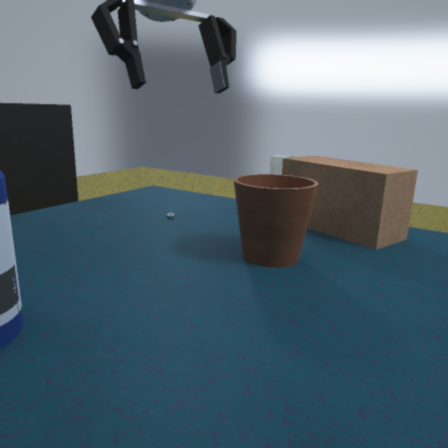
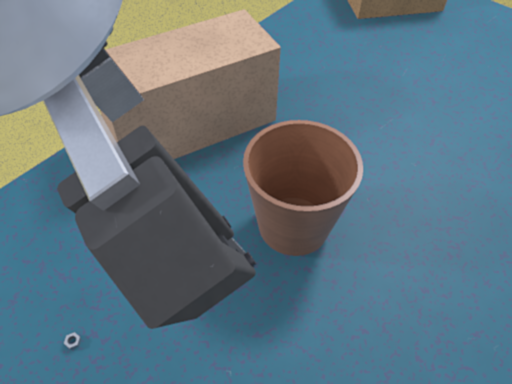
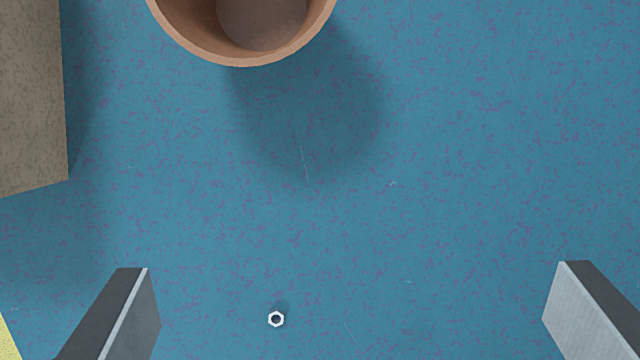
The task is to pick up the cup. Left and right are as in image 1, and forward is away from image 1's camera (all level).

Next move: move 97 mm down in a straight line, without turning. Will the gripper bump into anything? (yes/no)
no
